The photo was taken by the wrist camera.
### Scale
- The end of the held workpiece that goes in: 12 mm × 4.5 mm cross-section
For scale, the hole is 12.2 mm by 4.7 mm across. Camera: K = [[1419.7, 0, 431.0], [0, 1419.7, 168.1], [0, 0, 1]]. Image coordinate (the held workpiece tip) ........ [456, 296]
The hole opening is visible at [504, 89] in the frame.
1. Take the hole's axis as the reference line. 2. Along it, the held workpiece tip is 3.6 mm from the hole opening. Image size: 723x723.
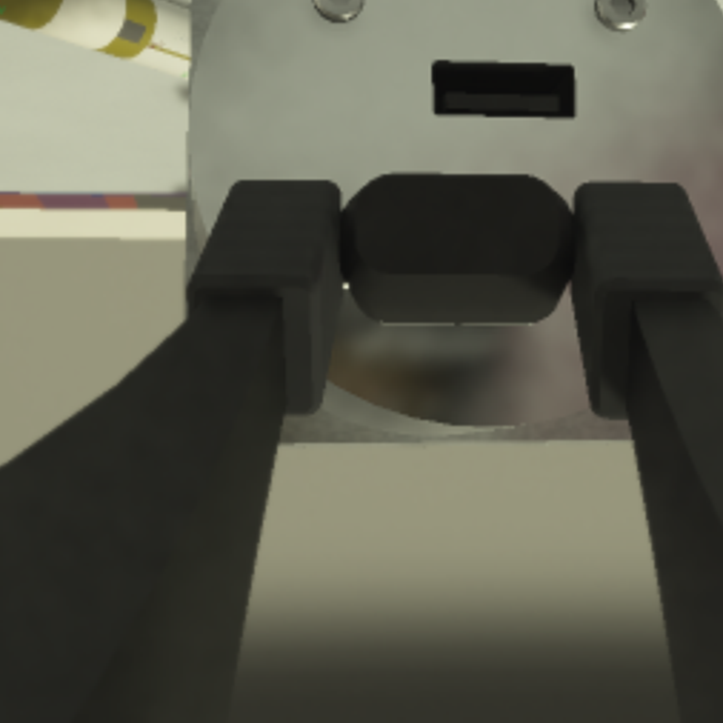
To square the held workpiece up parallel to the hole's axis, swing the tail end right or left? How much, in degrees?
10 degrees right
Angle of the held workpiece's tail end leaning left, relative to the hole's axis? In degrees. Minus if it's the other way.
10
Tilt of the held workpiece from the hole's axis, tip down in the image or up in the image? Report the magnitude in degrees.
1 degree down
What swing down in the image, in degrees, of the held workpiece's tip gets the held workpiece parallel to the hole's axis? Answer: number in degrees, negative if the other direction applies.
-1
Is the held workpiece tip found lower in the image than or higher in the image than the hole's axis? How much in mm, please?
17.9 mm lower
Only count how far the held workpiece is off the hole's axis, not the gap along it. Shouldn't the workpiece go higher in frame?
Yes
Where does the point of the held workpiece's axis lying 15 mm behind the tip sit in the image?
[456, 264]
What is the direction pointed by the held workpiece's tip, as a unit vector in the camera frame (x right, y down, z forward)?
[0.02, 0.23, 0.97]
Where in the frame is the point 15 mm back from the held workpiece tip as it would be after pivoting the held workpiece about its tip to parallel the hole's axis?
[494, 270]
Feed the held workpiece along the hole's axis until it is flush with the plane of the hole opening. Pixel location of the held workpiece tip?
[449, 302]
